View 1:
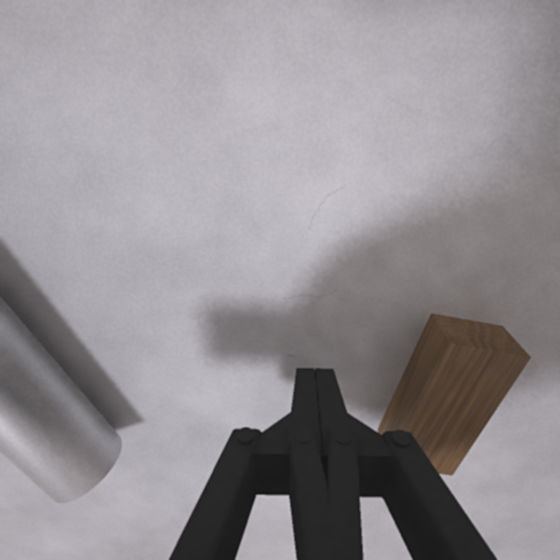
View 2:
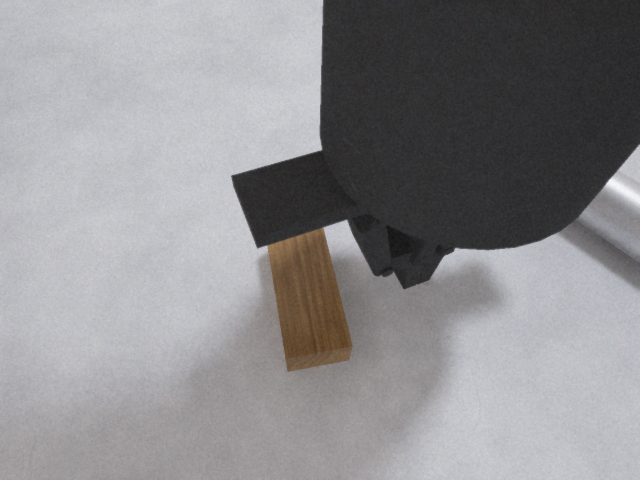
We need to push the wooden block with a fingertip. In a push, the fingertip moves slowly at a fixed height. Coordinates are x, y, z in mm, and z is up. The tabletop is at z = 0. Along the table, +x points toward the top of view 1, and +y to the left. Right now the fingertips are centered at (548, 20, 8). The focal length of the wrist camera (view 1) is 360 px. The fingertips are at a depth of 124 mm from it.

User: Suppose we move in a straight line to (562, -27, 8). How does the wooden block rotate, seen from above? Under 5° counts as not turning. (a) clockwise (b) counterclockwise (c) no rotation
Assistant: a
